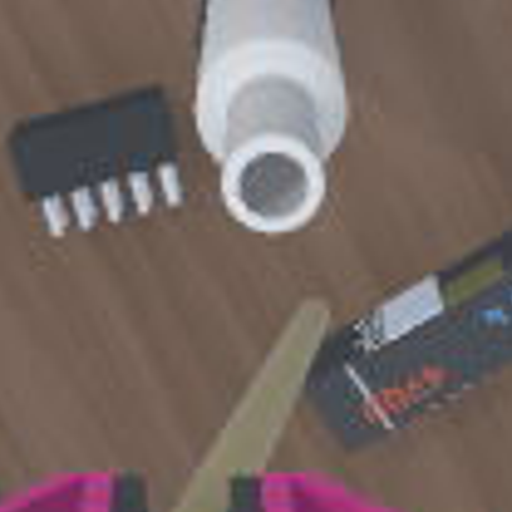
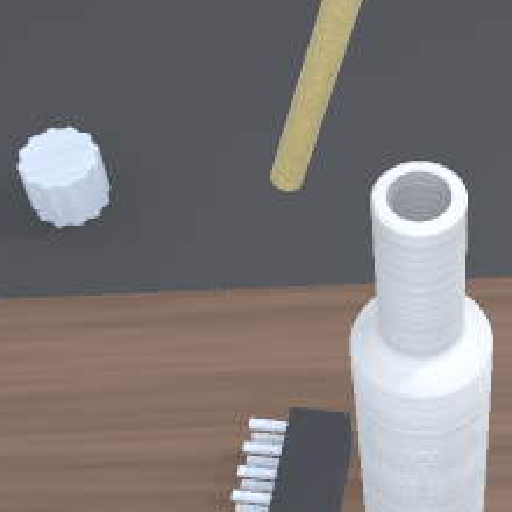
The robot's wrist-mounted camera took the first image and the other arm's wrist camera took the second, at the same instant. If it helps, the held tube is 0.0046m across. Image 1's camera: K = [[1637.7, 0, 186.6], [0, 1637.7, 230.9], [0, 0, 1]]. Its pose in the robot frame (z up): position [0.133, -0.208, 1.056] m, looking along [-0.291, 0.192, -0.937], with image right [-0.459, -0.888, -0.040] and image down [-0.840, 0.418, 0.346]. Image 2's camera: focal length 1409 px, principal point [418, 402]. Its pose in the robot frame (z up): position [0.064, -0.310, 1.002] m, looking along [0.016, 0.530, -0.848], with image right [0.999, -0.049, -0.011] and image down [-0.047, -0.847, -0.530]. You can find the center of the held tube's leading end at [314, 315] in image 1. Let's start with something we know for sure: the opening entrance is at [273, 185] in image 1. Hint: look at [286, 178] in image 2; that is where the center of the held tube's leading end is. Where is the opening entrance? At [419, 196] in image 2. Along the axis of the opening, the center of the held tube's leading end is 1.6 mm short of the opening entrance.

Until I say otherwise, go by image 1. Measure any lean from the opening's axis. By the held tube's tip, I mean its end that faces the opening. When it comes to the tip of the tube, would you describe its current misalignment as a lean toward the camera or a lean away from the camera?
Away
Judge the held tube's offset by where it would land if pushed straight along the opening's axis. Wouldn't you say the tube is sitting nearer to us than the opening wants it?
No
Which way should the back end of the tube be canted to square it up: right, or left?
It should be canted right.
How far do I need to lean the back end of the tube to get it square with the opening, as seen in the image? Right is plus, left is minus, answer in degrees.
5°
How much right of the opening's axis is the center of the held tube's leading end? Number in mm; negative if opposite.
4.5
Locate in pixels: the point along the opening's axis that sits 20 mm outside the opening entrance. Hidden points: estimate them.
[275, 238]
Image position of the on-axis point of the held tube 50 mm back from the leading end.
[281, 377]
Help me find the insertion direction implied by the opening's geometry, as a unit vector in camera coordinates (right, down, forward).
[0.04, -0.35, 0.94]
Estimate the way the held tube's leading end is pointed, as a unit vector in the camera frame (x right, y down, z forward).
[0.15, -0.08, 0.99]
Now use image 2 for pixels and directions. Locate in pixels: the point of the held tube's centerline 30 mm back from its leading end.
[333, 25]
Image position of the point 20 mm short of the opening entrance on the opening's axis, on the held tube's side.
[417, 95]
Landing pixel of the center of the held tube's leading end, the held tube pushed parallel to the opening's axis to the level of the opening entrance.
[287, 185]
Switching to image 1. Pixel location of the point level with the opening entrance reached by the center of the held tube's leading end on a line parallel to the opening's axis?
[313, 310]
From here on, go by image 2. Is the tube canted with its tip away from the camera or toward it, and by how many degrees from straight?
Tip away from the camera, 2°
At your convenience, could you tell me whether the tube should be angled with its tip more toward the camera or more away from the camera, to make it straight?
Toward
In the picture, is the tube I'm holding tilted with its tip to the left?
Yes
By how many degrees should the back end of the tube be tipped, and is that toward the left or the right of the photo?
16°, toward the left.
